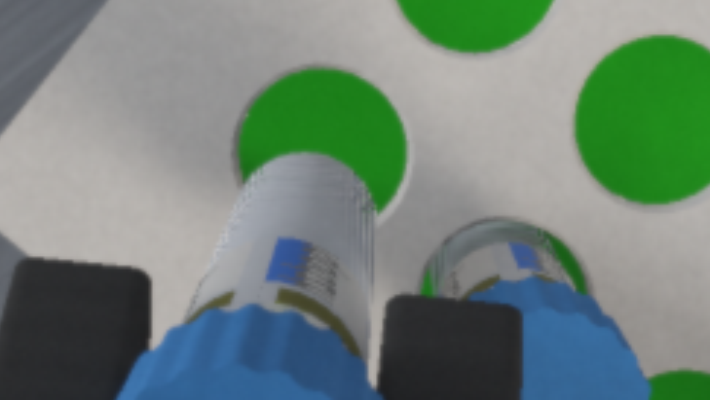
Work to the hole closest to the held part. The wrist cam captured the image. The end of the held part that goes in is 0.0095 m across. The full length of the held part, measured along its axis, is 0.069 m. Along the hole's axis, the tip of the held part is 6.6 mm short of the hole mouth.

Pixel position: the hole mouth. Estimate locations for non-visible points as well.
[322, 154]
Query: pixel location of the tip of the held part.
[305, 222]
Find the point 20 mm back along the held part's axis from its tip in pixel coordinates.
[291, 277]
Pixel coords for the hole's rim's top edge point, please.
[322, 68]
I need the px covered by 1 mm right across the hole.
14.6
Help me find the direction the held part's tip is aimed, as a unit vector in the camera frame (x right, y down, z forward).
[0.04, -0.25, 0.97]
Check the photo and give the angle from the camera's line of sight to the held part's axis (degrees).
10
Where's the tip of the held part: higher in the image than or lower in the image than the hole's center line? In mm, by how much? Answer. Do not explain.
3.8 mm lower
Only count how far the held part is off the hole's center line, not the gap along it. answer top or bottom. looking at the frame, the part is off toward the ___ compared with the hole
bottom
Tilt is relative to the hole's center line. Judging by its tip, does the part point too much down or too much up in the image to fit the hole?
up
